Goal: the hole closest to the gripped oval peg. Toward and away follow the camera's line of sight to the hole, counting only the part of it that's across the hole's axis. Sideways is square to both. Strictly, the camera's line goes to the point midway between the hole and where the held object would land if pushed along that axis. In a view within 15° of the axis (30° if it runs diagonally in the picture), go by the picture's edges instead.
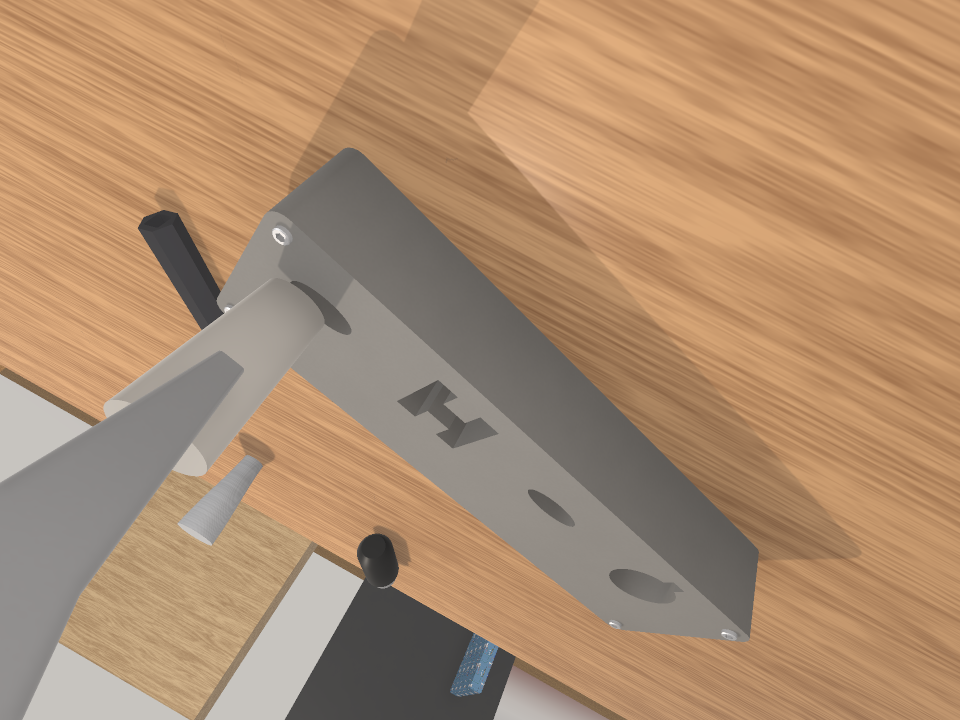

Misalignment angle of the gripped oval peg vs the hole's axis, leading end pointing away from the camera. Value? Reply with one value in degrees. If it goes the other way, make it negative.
32
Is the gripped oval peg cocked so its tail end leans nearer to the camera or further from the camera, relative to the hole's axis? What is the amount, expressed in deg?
Nearer, 32°
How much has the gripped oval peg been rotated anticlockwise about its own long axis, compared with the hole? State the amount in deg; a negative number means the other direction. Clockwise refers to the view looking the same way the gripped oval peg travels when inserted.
0
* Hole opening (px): (321, 308)
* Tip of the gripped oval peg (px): (296, 303)
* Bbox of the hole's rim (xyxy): [289, 280, 351, 334]
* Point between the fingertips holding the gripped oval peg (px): (206, 389)
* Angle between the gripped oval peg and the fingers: 0°
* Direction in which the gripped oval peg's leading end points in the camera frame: [0.03, -0.42, 0.90]
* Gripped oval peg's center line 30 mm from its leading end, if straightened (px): (210, 393)
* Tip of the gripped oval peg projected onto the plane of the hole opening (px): (303, 296)
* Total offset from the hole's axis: 5 mm
